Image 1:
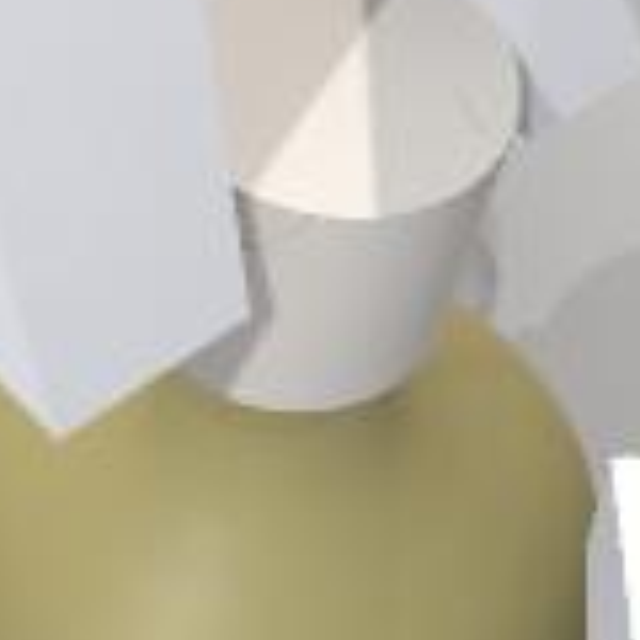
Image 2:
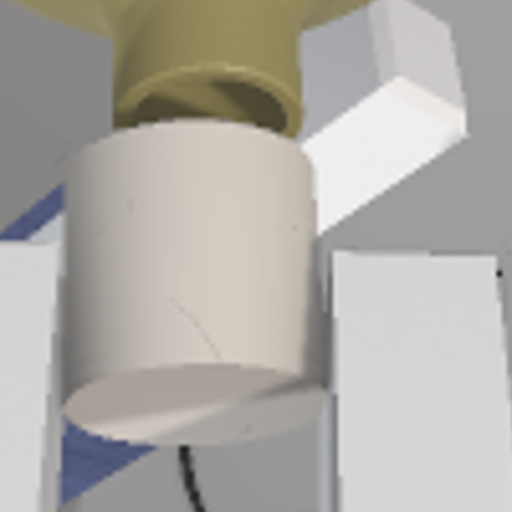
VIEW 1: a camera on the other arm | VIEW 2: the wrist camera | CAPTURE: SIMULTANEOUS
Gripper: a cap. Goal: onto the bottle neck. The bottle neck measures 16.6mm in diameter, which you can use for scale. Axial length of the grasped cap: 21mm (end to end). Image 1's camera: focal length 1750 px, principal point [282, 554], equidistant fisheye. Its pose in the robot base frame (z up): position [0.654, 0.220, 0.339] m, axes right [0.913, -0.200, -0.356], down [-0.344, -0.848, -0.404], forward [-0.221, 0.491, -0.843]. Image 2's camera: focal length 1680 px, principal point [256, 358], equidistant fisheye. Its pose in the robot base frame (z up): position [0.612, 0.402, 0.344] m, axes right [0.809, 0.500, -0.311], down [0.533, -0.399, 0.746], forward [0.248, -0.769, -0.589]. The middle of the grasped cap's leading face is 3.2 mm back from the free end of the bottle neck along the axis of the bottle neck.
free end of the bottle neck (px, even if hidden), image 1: [276, 262]
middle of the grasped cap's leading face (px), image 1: [288, 273]
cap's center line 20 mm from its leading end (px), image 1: [331, 79]
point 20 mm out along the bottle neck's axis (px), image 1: [289, 54]
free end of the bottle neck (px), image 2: [208, 123]
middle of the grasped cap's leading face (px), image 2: [188, 175]
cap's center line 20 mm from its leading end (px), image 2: [196, 393]
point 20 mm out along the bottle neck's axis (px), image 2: [215, 329]
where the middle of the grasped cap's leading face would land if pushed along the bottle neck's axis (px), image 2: [187, 145]
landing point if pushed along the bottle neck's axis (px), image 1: [286, 303]
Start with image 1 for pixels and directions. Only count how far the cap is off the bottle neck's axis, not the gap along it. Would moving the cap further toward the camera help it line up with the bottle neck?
No
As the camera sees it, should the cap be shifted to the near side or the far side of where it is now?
the far side
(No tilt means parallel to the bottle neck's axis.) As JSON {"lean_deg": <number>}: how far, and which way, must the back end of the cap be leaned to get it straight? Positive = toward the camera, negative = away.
{"lean_deg": -5}
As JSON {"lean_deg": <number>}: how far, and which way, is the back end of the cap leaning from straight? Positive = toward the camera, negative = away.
{"lean_deg": 5}
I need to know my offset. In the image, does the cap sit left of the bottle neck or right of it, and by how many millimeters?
Right of it, 0.9 mm
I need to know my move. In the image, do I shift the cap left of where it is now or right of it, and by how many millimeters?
Left of it, 0.9 mm
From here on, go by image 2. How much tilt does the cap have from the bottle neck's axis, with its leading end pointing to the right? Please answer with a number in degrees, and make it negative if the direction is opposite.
0
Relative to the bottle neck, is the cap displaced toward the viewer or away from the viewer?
Away from the viewer
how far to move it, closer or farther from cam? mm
closer, 3.3 mm
